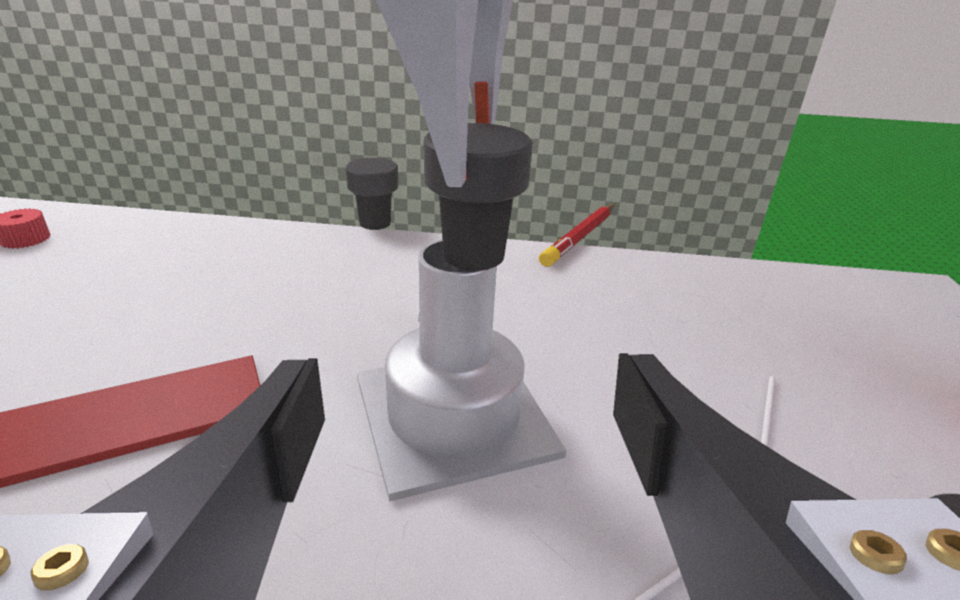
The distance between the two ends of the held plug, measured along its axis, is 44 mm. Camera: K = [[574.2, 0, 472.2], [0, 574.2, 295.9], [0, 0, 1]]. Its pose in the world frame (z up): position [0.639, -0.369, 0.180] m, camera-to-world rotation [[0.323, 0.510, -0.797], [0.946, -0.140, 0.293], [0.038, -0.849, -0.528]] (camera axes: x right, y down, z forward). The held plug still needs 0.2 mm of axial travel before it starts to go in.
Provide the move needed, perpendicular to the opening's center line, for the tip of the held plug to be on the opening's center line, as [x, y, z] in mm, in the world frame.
[-2.2, -5.5, 0.0]

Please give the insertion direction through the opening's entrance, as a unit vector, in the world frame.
[0.00, 0.00, -1.00]

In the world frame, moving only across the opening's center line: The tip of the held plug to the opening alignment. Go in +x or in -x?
-x

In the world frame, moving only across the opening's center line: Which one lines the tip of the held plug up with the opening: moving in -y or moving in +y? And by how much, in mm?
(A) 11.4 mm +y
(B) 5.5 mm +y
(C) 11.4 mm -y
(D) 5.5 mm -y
D

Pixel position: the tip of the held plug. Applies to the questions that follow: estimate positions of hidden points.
(474,255)

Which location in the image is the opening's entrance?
(458,255)

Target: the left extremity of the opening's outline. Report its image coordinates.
(422,253)

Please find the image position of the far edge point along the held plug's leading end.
(474,241)

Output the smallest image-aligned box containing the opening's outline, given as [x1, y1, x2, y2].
[423, 239, 493, 272]

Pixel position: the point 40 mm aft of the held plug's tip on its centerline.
(477,149)

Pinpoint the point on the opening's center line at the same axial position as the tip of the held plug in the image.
(458,254)

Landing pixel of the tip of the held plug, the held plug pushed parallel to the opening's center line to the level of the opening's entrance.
(474,256)

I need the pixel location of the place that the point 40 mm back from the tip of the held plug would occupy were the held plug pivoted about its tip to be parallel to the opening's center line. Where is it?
(478,149)
